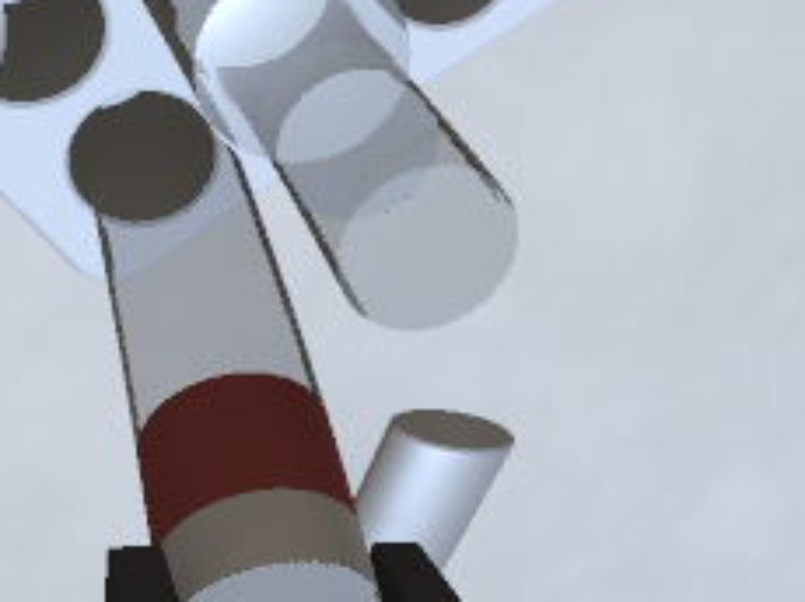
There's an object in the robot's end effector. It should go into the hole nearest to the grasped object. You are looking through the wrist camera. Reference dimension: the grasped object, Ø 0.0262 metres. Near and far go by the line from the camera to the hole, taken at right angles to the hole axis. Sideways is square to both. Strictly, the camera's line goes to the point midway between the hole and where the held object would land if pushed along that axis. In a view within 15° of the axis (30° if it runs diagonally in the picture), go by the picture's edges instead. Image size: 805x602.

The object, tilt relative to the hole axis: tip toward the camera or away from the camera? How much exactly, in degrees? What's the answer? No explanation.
toward, 5 degrees
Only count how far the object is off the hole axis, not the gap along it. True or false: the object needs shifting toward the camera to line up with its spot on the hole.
False
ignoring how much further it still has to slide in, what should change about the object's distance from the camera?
make it farther
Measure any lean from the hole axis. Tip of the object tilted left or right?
Right
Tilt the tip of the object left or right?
Left
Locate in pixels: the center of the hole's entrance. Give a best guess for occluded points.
(143, 160)
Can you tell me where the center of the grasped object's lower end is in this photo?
(168, 187)
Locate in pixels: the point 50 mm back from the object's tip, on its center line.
(223, 398)
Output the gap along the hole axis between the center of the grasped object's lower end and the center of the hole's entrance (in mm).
15.9 mm
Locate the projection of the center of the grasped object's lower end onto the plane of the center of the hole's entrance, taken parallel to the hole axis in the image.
(150, 145)
